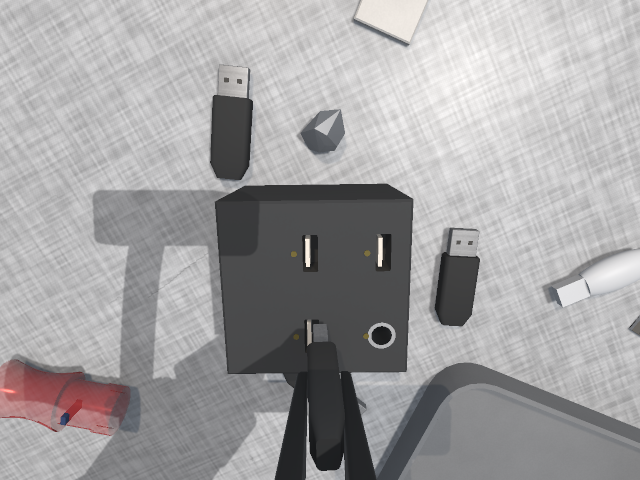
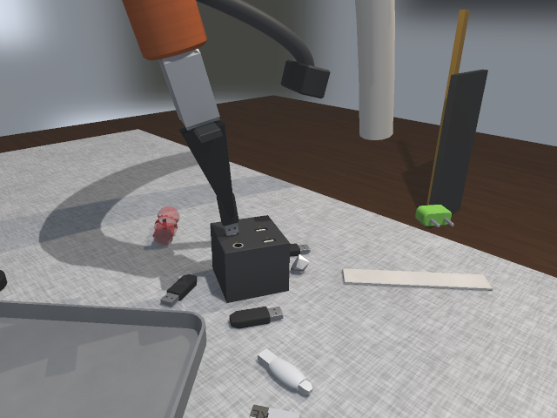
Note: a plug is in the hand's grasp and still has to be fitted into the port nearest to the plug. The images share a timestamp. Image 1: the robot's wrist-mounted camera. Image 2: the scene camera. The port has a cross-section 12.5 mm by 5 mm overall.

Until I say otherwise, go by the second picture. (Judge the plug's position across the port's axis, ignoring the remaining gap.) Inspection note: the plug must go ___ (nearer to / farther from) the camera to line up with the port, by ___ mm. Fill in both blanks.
Farther from, 3 mm
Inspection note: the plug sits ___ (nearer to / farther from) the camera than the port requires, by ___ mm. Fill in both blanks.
Nearer to, 3 mm
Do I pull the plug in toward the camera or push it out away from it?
Push it out away from the camera, 3 mm.
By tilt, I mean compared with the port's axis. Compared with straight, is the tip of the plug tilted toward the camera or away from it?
The tip is tilted 4° away from the camera.
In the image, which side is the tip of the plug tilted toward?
Right
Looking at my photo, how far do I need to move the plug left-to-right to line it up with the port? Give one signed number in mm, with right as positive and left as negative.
-1 mm
